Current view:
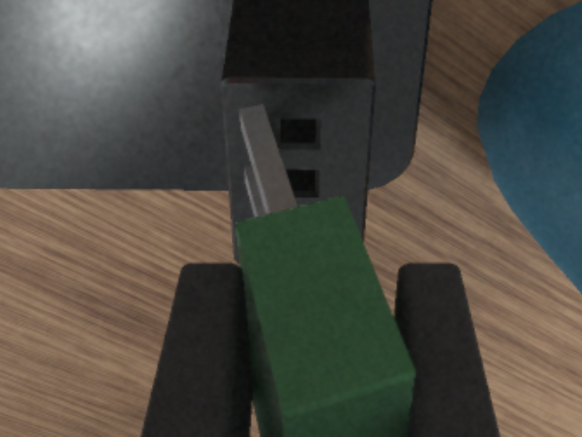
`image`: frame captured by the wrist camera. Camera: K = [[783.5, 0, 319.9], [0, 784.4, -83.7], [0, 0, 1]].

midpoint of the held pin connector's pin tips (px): (255,172)
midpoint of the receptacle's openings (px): (298,183)
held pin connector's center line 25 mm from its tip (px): (326,413)
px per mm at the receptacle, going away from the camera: 5.8
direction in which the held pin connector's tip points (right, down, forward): [-0.29, -0.48, 0.83]
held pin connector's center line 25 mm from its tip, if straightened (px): (233,436)
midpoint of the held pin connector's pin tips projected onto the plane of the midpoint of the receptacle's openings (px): (257,148)

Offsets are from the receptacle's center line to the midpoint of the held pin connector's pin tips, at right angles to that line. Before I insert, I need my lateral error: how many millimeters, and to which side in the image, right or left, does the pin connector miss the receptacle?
4.6 mm, left

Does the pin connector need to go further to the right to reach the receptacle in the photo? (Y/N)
Y

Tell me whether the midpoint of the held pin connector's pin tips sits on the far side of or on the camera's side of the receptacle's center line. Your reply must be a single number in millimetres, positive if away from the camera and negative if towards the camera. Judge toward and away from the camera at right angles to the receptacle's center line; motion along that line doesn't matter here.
-5.5

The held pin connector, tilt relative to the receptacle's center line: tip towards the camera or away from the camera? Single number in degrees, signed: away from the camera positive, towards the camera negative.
4

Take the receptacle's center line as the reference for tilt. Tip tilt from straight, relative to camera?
4° away from the camera.

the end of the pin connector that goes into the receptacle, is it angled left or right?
left

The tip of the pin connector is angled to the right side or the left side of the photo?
It is angled to the left side.
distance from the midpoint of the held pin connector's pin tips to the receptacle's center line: 7.2 mm
